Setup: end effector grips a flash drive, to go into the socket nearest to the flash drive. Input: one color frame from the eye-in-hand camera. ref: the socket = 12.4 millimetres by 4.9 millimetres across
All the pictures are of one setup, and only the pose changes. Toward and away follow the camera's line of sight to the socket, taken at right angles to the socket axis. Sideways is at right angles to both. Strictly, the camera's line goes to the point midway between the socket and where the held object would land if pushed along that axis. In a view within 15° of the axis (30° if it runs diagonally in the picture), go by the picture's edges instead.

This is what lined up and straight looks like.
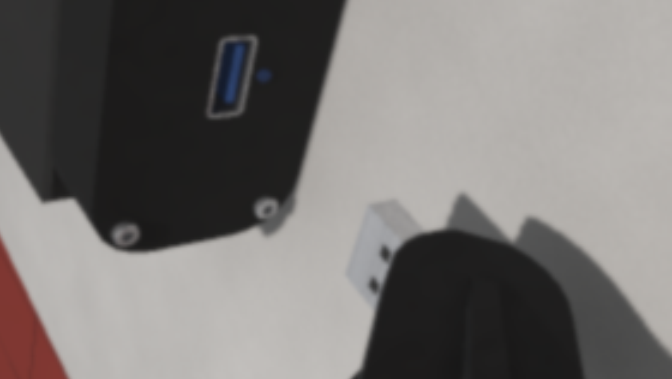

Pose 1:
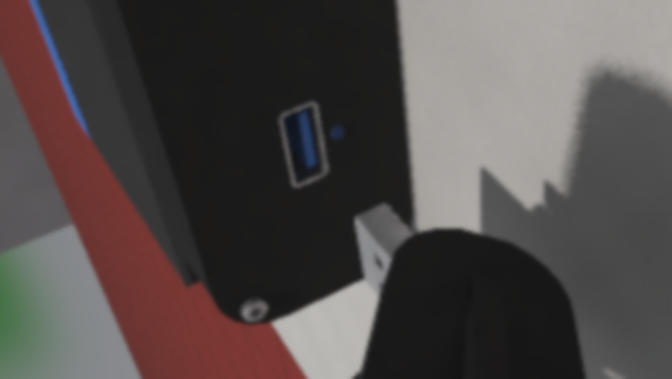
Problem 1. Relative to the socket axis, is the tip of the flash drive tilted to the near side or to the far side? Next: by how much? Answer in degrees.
0.8° to the near side
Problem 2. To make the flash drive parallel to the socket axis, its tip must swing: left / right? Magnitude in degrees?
1.4° left

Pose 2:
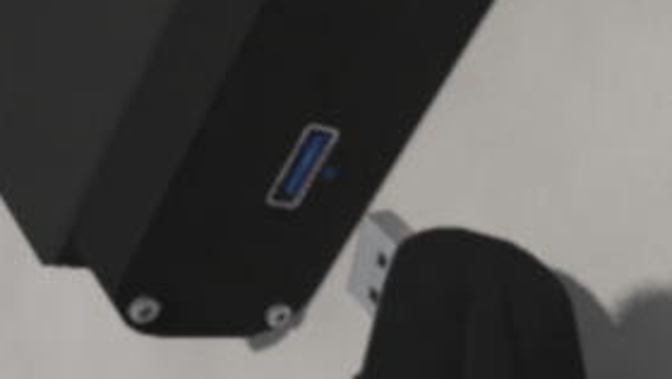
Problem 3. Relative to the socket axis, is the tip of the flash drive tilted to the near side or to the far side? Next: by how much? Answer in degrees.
3.7° to the far side

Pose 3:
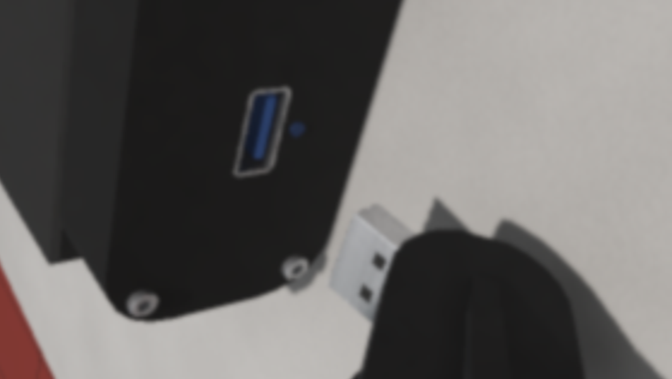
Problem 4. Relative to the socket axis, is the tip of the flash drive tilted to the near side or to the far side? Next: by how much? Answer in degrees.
10.2° to the near side
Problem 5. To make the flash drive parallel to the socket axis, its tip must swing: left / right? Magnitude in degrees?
9.3° right

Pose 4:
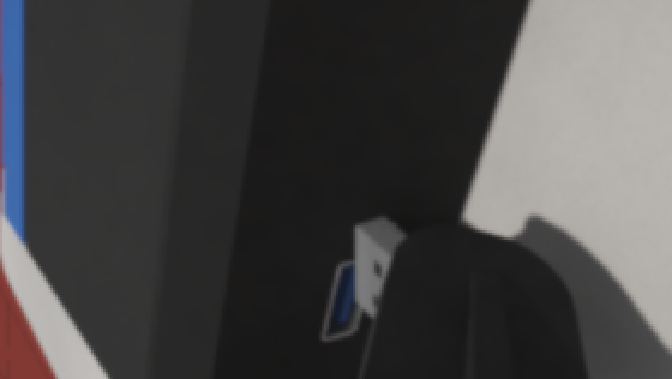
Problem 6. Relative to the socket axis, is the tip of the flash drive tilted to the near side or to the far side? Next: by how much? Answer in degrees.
6.9° to the far side

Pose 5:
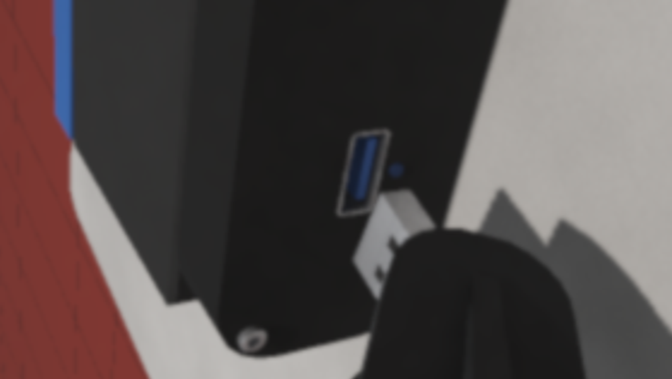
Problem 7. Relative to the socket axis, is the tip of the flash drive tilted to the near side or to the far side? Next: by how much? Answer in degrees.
7.0° to the near side
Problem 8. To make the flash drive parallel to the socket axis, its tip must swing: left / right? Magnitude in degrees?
6.3° left

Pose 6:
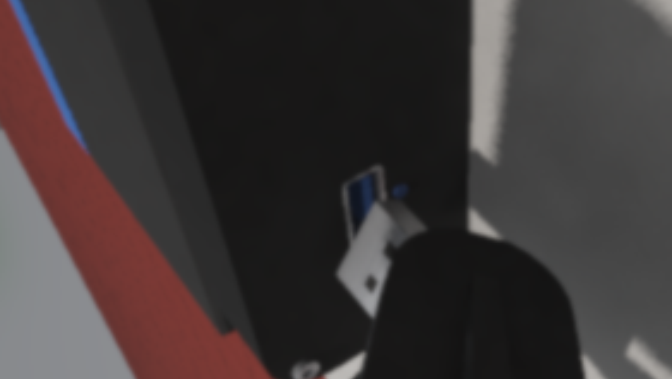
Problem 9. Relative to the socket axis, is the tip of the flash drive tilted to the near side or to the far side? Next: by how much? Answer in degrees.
0.4° to the near side

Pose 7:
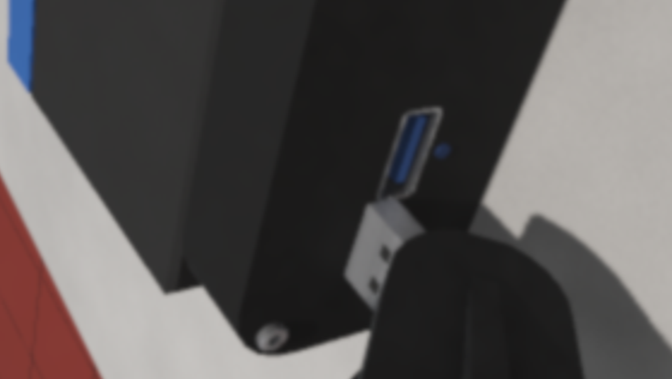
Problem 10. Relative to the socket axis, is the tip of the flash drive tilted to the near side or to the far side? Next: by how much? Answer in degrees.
0.0°
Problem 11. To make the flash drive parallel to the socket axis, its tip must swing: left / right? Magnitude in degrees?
0.0°
